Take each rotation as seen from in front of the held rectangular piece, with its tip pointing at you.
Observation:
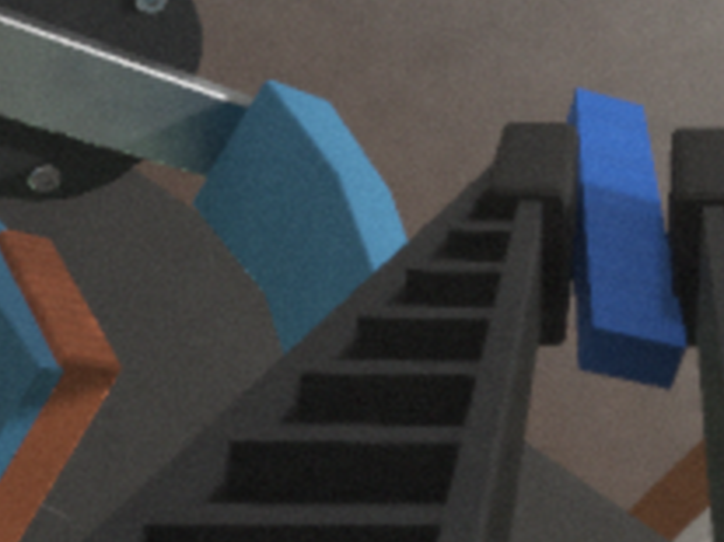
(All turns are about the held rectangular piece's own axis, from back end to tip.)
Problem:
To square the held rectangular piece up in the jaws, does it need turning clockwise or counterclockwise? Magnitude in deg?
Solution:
16° clockwise

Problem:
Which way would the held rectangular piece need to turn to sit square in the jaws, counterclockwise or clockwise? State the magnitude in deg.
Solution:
16° clockwise

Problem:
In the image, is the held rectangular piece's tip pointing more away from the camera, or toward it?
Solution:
Away
